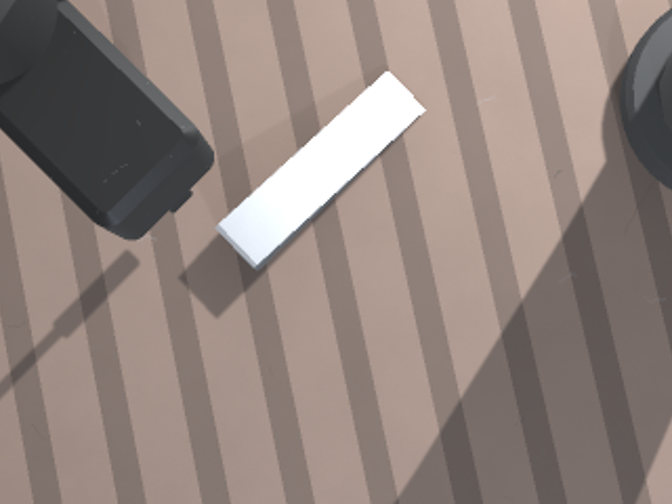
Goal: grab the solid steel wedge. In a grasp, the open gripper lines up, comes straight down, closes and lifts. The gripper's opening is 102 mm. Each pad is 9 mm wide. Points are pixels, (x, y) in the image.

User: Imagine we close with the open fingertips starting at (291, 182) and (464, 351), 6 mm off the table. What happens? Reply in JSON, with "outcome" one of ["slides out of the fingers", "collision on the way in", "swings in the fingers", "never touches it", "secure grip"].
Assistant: {"outcome": "collision on the way in"}
